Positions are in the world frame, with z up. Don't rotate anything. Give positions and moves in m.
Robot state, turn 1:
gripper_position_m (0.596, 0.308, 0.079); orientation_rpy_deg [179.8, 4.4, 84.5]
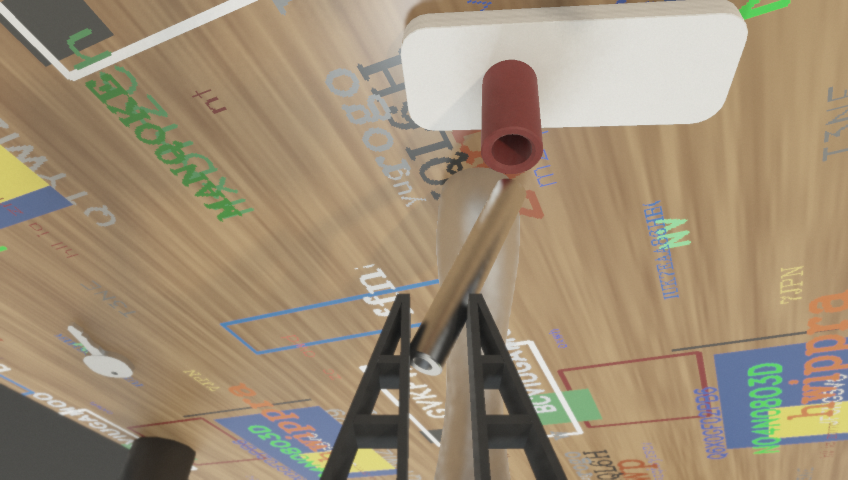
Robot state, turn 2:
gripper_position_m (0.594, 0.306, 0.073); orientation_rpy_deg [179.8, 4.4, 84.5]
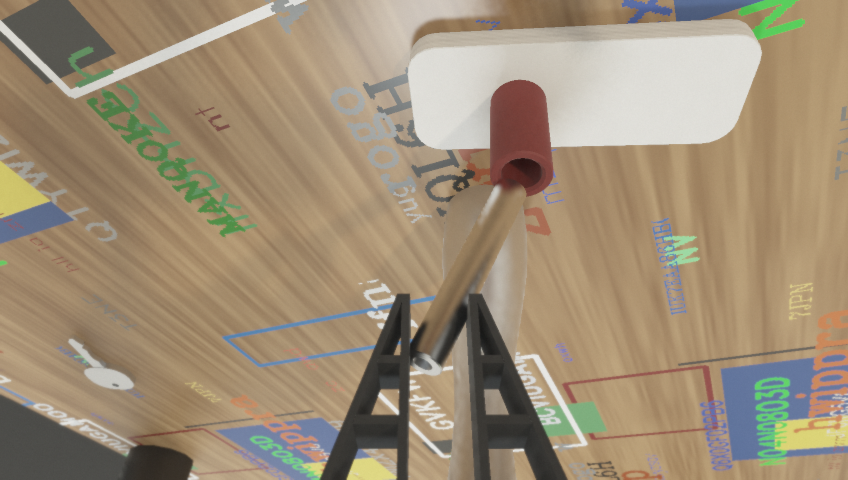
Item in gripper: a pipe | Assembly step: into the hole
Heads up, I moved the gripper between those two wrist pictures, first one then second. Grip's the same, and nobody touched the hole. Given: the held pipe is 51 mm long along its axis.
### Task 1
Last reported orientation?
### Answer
[179.8, 4.4, 84.5]

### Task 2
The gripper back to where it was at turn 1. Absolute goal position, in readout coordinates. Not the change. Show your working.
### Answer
Now at (0.594, 0.306, 0.073)
Move by (0.002, 0.002, 0.006)
x: 0.594 + 0.002 = 0.596
y: 0.306 + 0.002 = 0.308
z: 0.073 + 0.006 = 0.079
So: (0.596, 0.308, 0.079)
